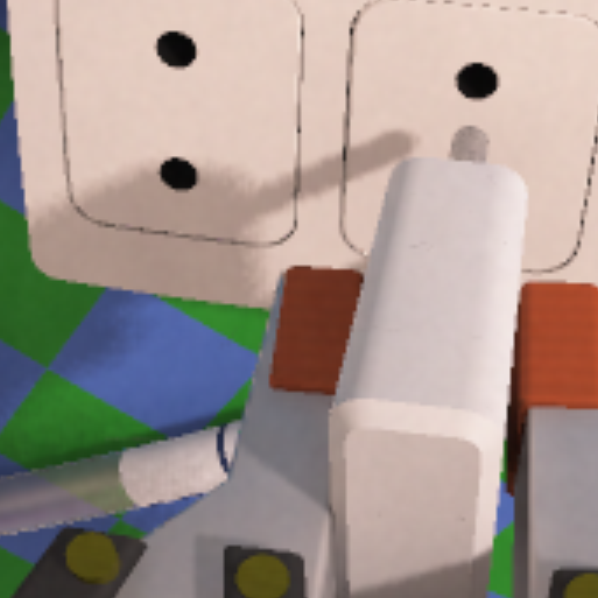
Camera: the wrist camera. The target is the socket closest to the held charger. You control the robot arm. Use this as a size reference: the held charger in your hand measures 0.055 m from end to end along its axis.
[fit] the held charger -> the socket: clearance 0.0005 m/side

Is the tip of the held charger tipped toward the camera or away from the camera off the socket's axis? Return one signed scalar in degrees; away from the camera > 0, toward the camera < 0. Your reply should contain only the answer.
-3

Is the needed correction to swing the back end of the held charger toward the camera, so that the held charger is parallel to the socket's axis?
yes

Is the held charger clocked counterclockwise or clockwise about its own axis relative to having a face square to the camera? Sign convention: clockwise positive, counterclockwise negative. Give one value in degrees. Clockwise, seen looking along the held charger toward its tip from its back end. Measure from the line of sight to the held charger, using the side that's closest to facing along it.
-4

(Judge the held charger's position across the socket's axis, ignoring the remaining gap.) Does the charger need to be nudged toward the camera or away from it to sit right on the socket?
Toward it

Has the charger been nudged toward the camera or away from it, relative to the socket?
Away from it

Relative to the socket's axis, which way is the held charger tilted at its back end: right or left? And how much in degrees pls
left, 4 deg

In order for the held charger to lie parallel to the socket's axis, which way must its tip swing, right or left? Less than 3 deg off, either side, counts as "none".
left

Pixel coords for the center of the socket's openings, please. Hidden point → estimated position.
(469, 145)

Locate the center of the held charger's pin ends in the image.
(467, 199)

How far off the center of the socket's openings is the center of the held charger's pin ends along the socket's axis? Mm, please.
5.6 mm

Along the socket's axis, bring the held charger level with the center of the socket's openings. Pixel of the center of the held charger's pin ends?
(467, 174)

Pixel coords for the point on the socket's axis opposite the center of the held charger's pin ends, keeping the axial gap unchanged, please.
(469, 169)
